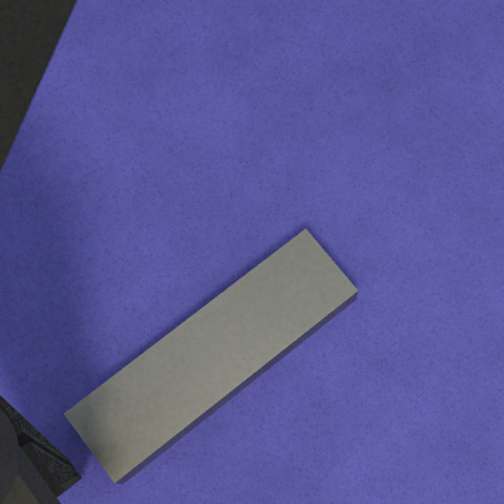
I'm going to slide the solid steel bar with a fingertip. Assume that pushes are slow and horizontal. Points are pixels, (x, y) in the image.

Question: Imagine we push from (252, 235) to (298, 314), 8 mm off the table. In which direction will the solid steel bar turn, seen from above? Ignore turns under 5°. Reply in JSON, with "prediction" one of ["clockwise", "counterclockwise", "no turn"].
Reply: {"prediction": "clockwise"}
